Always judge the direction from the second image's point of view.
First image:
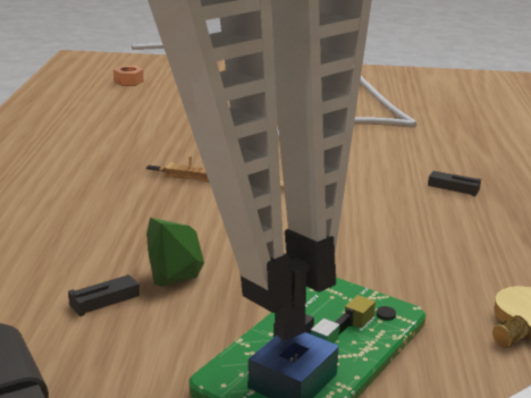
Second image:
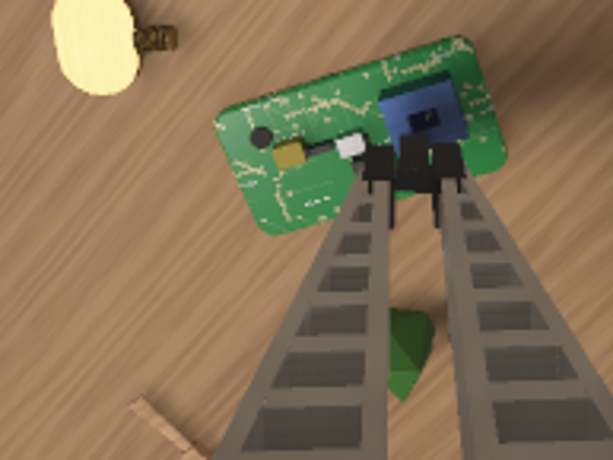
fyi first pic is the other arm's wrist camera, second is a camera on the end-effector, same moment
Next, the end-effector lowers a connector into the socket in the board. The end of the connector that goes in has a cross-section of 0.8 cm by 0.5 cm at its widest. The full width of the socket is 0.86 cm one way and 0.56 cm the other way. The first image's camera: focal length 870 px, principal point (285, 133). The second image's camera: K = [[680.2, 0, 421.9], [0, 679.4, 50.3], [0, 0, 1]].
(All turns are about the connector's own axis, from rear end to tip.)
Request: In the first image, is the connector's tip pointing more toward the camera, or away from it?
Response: Away
